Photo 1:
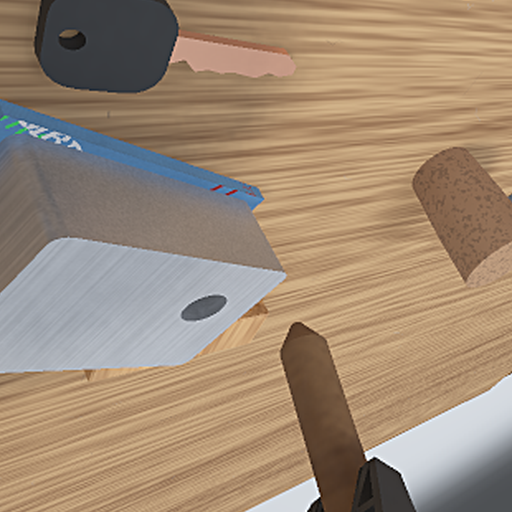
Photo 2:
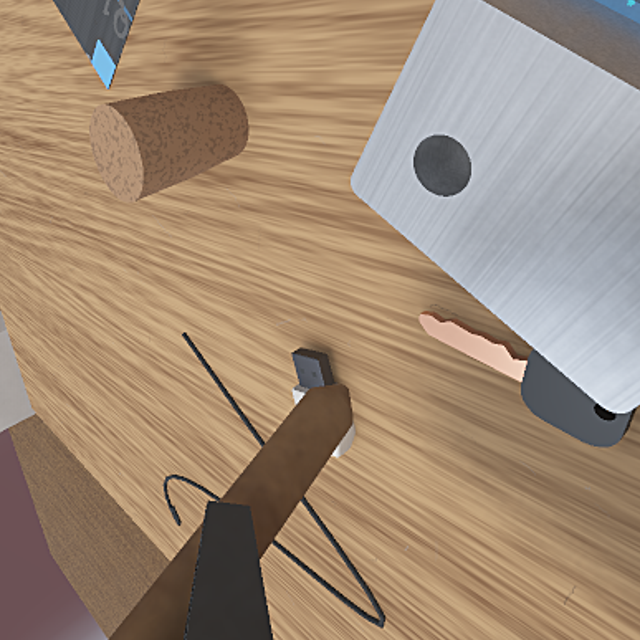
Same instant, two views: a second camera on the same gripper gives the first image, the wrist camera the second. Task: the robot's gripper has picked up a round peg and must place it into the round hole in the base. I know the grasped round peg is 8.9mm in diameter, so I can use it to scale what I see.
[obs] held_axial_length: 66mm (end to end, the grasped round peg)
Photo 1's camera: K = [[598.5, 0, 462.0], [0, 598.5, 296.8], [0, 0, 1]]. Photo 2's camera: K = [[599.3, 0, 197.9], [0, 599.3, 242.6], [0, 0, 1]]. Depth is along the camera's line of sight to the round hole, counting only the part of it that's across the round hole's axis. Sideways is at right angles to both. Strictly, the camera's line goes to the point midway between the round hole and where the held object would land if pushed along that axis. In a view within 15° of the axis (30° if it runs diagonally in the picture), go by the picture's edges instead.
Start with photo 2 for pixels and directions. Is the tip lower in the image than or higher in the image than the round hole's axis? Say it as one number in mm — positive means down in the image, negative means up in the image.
24
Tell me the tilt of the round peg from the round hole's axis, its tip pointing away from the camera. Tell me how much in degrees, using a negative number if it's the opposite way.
7
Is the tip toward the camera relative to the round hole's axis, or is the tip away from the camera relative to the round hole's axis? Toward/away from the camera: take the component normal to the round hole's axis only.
away
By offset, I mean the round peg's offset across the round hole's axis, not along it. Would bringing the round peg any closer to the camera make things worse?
No
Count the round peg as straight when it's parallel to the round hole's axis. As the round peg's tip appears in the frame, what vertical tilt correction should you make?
Tip tilted down
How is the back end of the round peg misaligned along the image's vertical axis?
Tilted down
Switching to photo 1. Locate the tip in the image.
(296, 325)
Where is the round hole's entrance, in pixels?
(204, 308)
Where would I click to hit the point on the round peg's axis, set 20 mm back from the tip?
(325, 417)
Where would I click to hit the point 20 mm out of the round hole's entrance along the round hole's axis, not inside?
(238, 378)
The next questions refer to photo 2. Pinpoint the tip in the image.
(343, 389)
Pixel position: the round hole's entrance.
(441, 166)
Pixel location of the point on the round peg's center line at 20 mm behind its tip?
(282, 471)
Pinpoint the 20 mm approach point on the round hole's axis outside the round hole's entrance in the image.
(366, 201)
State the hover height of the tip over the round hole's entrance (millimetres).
26
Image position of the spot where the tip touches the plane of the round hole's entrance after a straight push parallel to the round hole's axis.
(430, 327)
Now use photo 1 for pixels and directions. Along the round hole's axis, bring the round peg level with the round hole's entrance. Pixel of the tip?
(240, 221)
